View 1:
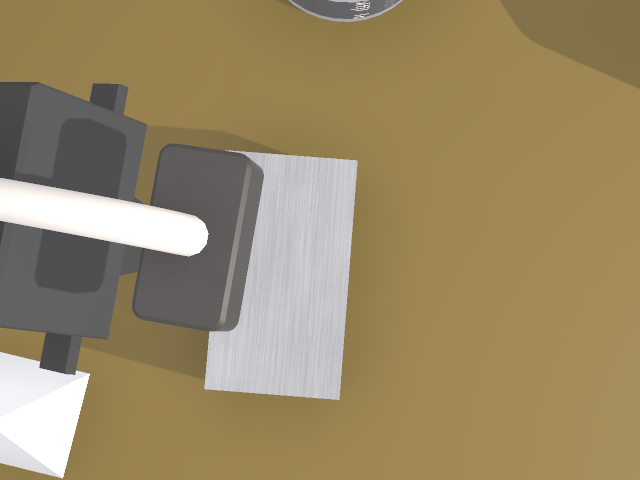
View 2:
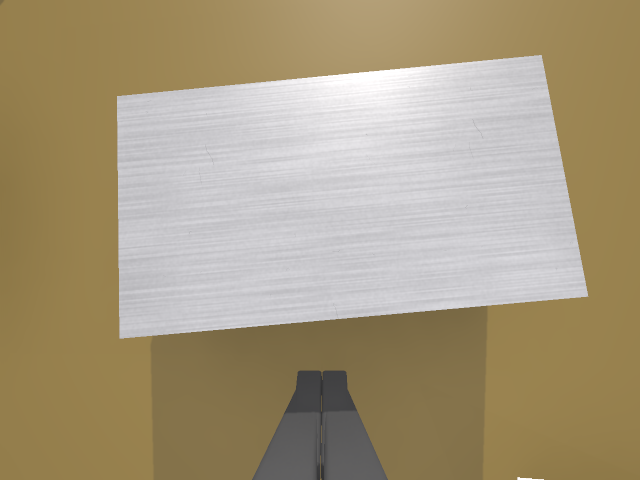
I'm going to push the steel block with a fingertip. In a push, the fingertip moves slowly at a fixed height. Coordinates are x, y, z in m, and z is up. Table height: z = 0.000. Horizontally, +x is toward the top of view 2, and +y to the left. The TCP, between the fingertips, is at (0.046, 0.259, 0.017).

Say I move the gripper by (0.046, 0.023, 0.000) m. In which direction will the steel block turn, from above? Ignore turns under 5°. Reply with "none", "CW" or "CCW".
CW

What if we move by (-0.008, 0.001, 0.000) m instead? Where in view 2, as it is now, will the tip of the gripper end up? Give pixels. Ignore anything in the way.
(319, 407)

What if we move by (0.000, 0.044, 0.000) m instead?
(179, 377)

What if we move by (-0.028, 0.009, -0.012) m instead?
(294, 457)

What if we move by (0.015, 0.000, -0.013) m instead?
(322, 325)

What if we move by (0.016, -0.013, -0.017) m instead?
(358, 321)

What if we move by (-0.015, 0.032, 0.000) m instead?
(216, 430)
